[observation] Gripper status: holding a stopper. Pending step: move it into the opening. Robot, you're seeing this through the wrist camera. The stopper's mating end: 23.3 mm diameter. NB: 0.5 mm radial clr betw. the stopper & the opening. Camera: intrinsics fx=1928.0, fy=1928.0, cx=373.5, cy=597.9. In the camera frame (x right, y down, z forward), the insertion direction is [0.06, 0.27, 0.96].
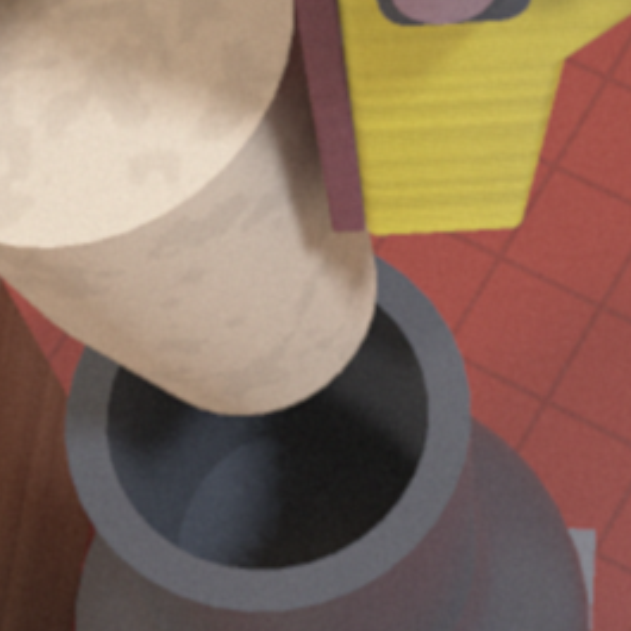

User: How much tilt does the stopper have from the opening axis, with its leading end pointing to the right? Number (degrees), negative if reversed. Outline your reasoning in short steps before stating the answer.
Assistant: Leading end at [253, 296]
30 mm back along its center line: [102, 78]
If it were straight, that would be at [190, 70]
The difference has a component of 86.7 px to the left
At about 17.71 px/mm, that's 86.7 / 17.71 = 4.9 mm
Its back end leans asin(4.9 / 30) = 9° that way, so its leading end points to the right
=> 9
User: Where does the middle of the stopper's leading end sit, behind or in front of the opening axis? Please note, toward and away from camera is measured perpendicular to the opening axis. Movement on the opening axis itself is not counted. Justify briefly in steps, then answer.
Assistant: Leading end at [253, 296], opening at [266, 415]
Gap along the axis ≈ 8.7 mm
Pushed straight in, it lands at [267, 344]
Its miss has a component of 67.4 px away from the viewer
Scale that way ≈ 12.31 px/mm
Offset = 67.4 / 12.31 = 5.5 mm
=> Behind
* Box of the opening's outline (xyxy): [106, 267, 428, 569]
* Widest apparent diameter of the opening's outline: 324 px
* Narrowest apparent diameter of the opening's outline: 299 px
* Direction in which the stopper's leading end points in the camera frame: [0.23, 0.26, 0.94]
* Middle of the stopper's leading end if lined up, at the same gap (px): [253, 370]
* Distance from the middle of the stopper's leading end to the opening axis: 5.7 mm
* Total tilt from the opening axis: 10°
